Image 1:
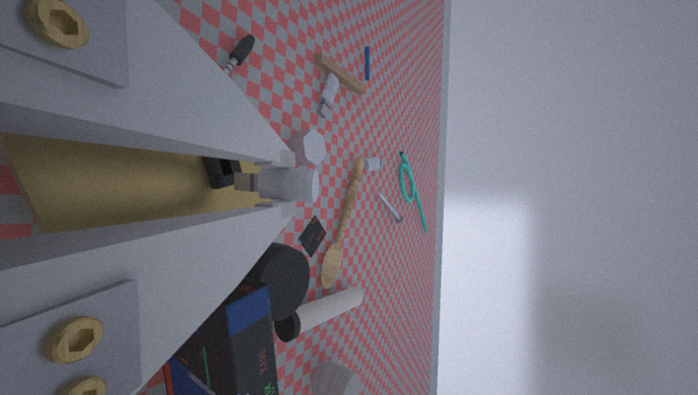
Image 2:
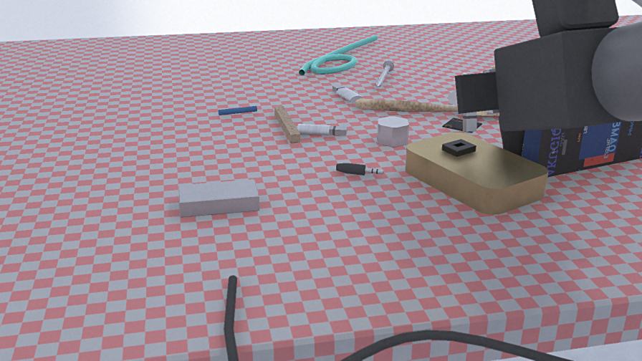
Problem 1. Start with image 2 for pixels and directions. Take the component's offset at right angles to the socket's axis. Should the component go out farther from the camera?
No
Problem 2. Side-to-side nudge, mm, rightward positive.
-6 mm
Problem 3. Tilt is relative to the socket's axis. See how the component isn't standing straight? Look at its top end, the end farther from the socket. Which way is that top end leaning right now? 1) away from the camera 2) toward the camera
1
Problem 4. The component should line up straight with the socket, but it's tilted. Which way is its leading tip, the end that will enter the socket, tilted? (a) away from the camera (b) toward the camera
b
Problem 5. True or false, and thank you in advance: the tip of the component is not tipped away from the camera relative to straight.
True
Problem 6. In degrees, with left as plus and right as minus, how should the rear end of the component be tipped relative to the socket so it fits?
-5°
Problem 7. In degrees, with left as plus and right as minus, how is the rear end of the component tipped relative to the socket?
+5°
